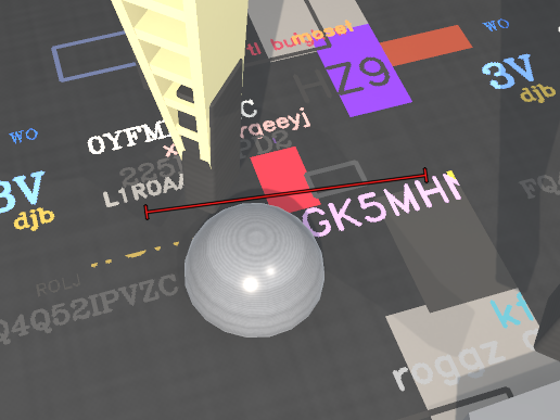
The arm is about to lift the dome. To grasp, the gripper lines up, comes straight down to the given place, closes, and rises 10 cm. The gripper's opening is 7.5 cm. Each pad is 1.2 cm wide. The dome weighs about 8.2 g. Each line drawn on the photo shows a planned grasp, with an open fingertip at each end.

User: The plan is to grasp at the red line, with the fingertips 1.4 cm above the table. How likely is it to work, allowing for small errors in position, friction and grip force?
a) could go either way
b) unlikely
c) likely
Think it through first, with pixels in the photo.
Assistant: Open fingertips: (146, 212) and (425, 175)
Way in: clear.
The fingers overlap it by 0.2 cm from their tips.
They meet a corner or a slope.
That's too steep for friction to hold.
Answer: b
